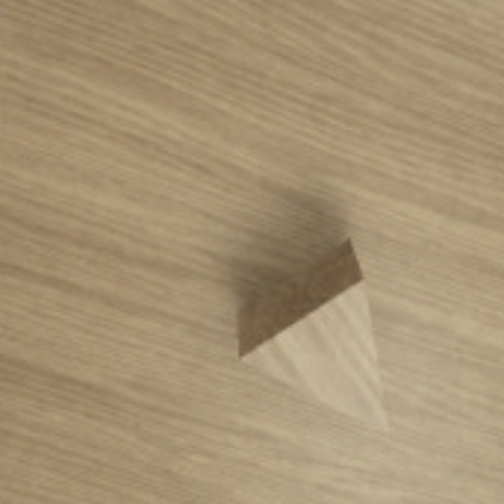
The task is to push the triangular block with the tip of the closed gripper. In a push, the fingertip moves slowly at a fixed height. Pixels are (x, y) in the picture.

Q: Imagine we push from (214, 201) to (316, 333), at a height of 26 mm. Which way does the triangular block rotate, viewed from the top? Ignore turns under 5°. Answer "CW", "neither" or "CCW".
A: neither
